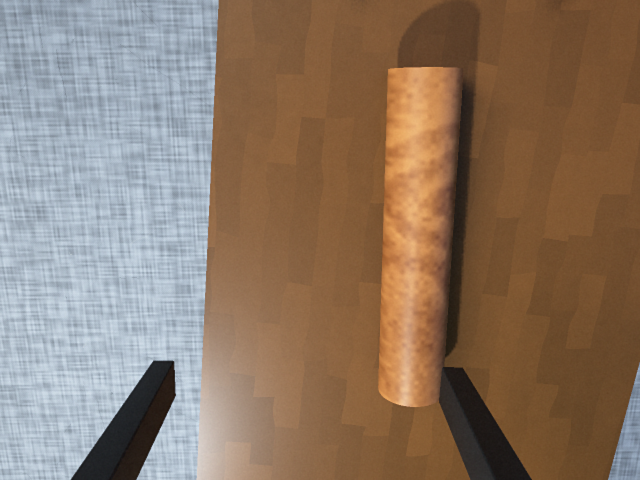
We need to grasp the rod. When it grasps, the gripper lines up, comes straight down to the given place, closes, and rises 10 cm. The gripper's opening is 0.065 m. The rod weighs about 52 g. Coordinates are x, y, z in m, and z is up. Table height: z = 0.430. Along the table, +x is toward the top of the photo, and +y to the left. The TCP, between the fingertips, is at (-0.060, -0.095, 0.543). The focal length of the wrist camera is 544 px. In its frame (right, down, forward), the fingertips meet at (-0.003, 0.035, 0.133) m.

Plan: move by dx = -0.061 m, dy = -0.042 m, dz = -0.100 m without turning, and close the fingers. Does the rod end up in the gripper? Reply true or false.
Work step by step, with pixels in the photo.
Open fingertips: (332, 389) and (476, 392)
Their height above the table: 0.013 m
Way in: clear.
The fingers overlap it by 0.016 m from their tips.
Width at the pads: 0.027 m
Once gripped, the pads press on it head-on.
Weight: about 52 g
Center of mass: (417, 241), 0.068 m horizontally from the middle of where it's gripped
The pads can hold that.
Answer: true

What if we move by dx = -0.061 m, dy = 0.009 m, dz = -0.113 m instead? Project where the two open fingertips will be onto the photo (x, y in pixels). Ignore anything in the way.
(223, 377) and (361, 380)
